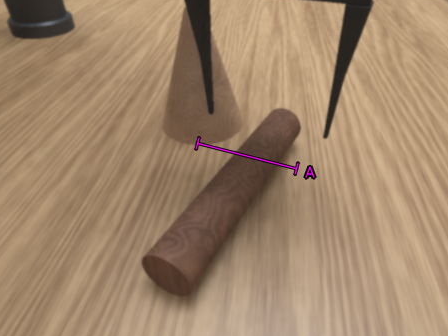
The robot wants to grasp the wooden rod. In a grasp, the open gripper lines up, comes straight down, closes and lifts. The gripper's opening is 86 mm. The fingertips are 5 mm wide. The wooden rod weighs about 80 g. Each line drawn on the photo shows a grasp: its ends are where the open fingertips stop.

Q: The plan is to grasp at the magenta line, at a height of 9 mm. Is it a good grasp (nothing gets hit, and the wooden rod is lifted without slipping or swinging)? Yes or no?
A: Yes
